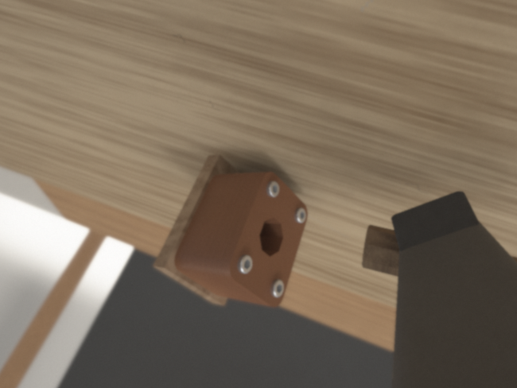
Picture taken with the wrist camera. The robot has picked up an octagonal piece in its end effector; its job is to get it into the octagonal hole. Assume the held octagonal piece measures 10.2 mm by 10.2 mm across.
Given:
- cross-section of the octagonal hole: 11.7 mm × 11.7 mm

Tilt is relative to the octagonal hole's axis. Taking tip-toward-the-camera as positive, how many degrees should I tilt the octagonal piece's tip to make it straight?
-24 degrees
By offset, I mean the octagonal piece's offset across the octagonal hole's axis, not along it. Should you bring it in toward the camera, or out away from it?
Out away from it
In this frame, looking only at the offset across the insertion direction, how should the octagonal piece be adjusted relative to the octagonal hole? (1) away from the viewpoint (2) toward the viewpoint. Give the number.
1
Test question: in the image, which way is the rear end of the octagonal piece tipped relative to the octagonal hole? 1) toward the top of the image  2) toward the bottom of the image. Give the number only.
2
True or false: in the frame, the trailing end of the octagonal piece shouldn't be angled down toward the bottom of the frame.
True
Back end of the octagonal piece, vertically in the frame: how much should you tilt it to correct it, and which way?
9°, up
